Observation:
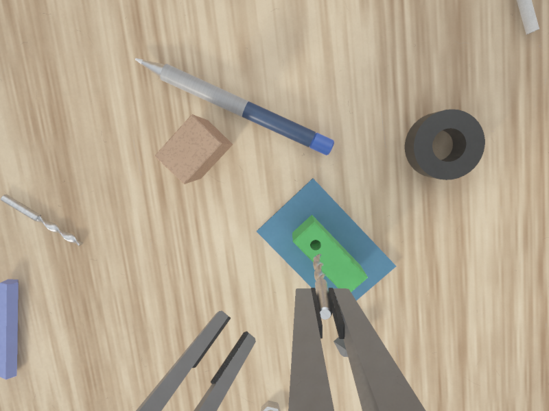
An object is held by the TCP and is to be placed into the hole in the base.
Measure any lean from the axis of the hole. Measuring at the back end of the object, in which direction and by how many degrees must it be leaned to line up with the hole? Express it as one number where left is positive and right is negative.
-3°

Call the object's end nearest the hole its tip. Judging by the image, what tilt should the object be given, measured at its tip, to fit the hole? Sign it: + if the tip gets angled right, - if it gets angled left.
-3°

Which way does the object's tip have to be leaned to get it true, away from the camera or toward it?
Away

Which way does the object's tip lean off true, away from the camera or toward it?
Toward

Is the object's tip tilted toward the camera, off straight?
Yes.
